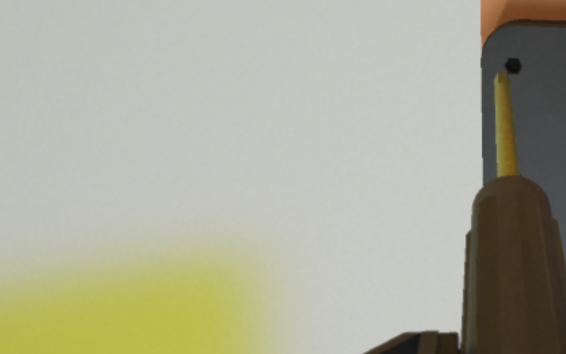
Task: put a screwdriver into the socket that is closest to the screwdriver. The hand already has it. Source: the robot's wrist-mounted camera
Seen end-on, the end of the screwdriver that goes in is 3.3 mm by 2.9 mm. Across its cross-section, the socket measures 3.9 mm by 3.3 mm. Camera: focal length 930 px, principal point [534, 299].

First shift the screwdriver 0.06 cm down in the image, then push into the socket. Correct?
Not yet. That move goes the wrong way. Tilt the screwdriver's rear end 12.8 deg left, pivoting on its tip. Move the screwdriver 0.06 cm up in the image. Then push it straight in.

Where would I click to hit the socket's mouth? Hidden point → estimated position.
[512, 65]

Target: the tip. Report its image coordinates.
[502, 79]

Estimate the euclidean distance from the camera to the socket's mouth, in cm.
21.2 cm

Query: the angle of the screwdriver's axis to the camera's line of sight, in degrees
13.0

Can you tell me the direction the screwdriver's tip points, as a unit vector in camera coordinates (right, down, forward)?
[-0.05, -0.44, 0.90]

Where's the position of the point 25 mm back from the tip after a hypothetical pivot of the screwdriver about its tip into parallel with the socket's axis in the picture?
[474, 107]

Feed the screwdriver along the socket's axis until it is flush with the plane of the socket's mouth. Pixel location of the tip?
[512, 68]
